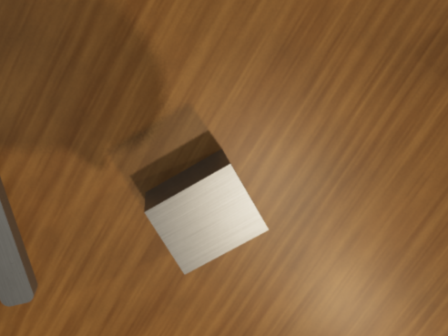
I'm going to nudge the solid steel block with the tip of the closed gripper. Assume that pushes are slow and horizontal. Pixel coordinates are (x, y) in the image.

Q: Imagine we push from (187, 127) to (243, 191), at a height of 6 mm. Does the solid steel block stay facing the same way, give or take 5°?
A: No
